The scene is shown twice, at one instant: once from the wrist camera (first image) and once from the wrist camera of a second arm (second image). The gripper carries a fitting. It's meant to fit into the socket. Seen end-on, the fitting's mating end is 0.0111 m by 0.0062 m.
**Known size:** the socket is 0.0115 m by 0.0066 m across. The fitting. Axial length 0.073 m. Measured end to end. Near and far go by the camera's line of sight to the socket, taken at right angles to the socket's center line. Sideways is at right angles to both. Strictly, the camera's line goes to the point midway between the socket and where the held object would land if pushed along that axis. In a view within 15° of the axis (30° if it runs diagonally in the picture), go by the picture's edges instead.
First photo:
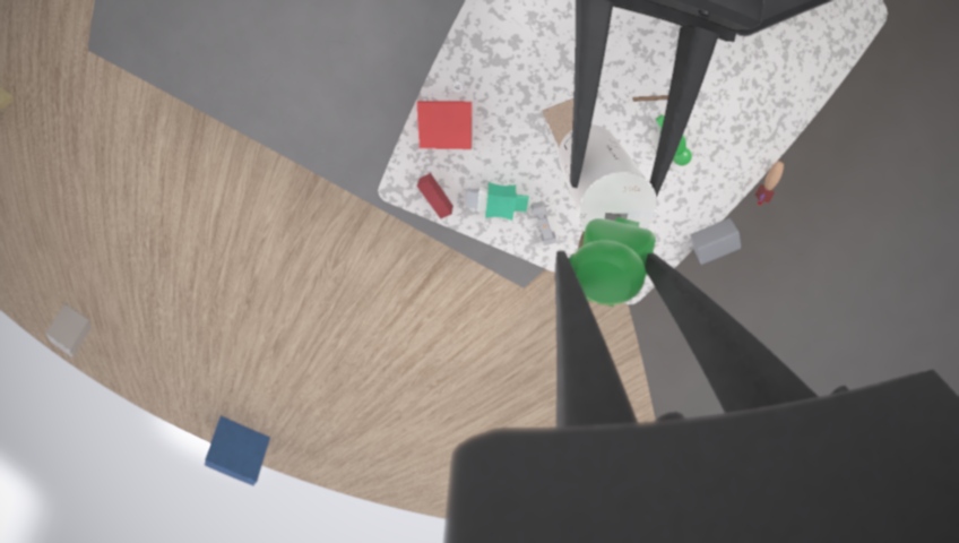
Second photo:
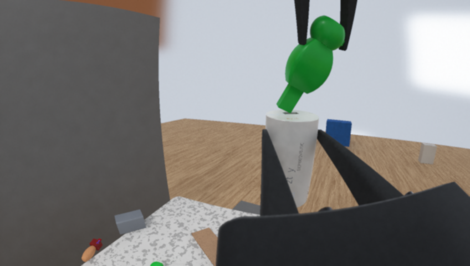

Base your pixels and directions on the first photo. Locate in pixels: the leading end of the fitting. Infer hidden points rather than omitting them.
(627, 225)

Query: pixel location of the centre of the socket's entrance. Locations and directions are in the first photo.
(615, 219)

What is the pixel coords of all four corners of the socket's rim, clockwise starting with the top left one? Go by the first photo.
(605, 212), (628, 213), (625, 225), (603, 224)

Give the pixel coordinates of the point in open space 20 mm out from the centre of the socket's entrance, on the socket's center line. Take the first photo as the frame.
(626, 243)

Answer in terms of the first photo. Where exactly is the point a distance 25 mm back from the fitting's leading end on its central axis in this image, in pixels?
(621, 240)

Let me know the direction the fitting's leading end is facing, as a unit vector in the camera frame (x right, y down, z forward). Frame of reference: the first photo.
[0.44, -0.34, 0.83]

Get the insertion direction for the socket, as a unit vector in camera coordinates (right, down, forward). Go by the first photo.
[0.03, -0.62, 0.78]

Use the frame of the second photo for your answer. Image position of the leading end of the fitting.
(283, 108)

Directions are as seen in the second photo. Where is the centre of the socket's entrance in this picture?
(290, 113)

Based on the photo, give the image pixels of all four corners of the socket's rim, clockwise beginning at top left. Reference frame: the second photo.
(281, 112), (295, 112), (299, 113), (285, 114)

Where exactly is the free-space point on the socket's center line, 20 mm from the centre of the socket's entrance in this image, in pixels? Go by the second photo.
(291, 85)

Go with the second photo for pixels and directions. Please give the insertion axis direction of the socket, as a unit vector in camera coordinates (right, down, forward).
[0.02, 0.95, 0.31]

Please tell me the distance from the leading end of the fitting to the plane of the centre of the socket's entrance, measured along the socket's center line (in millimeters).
3 mm

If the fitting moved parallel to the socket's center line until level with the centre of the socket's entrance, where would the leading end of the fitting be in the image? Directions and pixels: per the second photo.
(283, 112)

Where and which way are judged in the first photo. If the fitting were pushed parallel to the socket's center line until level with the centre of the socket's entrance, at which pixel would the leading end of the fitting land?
(625, 222)

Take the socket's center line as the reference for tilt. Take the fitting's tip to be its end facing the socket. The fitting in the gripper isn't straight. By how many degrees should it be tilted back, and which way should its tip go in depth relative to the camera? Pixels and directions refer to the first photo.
27°, tip toward the camera

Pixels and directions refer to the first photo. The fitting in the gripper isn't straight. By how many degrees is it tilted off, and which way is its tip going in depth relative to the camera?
27°, tip away from the camera

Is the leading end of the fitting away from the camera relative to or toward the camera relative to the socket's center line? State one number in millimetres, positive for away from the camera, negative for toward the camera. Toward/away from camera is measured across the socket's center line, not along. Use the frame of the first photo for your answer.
4
